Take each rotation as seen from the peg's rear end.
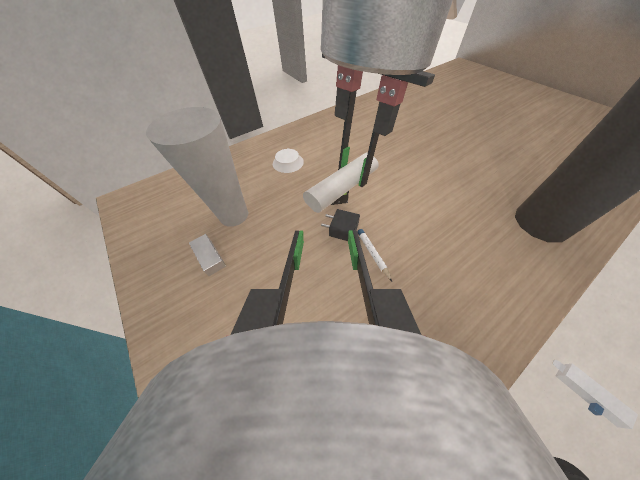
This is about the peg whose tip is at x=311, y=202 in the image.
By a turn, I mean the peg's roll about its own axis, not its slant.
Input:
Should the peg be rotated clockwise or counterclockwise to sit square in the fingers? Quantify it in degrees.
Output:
20° clockwise
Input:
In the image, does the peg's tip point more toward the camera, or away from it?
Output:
toward
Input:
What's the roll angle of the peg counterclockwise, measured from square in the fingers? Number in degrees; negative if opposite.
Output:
20
